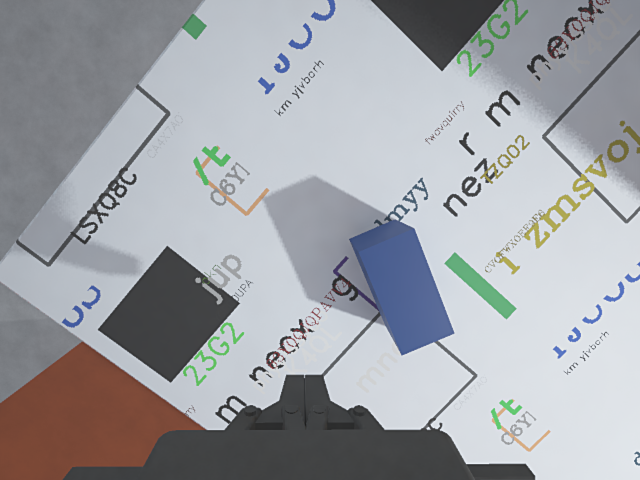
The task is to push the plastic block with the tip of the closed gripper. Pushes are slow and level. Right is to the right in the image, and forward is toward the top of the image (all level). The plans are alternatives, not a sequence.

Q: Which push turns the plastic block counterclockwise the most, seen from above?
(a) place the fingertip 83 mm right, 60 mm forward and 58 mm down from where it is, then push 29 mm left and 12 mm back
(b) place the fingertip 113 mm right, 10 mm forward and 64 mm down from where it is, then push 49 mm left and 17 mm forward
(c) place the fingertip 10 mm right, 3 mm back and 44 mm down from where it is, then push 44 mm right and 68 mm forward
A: (a)
